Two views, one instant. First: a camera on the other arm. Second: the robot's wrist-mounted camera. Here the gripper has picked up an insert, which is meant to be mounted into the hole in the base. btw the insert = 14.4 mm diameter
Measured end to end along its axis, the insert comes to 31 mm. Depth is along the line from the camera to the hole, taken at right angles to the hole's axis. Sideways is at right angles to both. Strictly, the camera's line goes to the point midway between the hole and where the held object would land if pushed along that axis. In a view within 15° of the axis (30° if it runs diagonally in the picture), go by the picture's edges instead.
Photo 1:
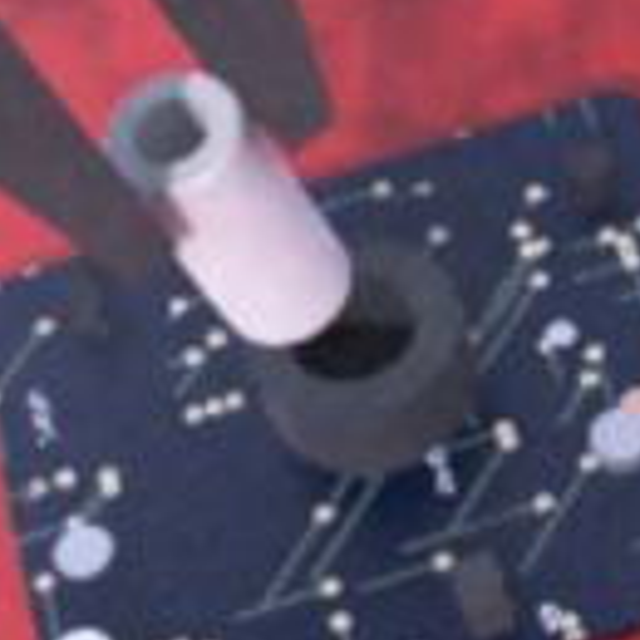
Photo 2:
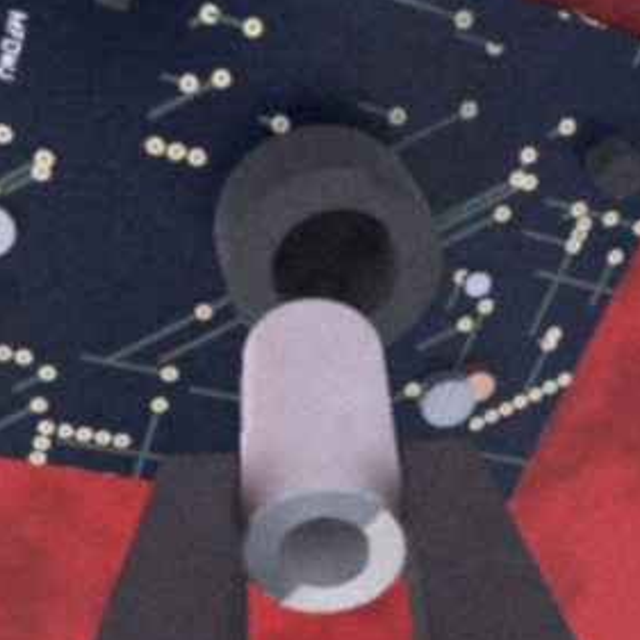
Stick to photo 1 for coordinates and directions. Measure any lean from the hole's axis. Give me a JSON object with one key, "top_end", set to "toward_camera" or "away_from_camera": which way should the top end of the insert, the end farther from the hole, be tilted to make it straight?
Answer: {"top_end": "away_from_camera"}
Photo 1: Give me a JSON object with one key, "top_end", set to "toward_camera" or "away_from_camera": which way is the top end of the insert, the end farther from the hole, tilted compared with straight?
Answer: {"top_end": "toward_camera"}
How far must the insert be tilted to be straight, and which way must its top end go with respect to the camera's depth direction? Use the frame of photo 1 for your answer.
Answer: 2 degrees, top end away from the camera
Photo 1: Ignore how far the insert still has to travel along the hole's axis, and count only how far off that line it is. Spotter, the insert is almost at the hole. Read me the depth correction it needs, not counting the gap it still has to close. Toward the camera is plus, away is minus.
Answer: -3 mm
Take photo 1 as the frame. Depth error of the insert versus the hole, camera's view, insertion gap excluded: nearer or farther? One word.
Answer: nearer
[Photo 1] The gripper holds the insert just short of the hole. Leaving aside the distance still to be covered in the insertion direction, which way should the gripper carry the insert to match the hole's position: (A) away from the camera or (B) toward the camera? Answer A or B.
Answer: A
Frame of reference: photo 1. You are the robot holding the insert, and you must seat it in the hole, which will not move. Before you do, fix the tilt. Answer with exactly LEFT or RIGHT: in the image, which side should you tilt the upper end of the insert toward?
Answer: RIGHT
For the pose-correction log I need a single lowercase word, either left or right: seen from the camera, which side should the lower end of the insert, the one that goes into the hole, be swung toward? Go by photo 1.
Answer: left
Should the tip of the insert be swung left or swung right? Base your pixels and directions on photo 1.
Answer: It should be swung left.
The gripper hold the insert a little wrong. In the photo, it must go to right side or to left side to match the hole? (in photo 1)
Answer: Right side
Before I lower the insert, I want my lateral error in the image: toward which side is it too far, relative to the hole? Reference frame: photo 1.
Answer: The left.
